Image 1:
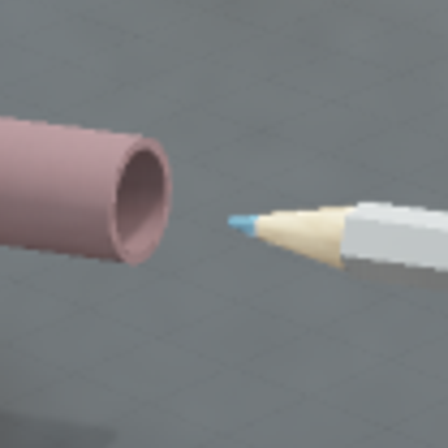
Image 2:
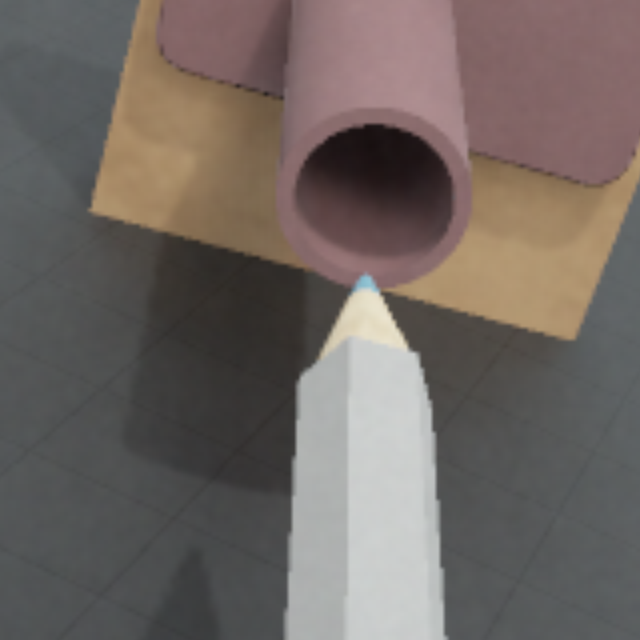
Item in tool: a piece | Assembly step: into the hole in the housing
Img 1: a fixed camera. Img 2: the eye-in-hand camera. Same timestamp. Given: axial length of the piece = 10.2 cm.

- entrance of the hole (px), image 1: (140, 200)
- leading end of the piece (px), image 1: (229, 222)
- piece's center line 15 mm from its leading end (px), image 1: (346, 238)
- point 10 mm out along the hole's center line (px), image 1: (216, 211)
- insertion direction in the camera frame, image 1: [-0.93, -0.15, 0.33]
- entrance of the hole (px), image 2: (374, 200)
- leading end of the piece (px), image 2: (365, 280)
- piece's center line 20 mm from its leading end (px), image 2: (366, 424)
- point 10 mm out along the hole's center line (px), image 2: (375, 259)
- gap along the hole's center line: 11.8 mm
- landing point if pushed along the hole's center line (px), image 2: (365, 210)
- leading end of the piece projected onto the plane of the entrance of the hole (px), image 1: (139, 209)

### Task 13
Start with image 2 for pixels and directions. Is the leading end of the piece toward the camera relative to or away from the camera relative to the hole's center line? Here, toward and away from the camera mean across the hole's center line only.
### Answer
away

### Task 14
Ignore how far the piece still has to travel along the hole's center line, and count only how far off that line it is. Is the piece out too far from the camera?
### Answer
Yes
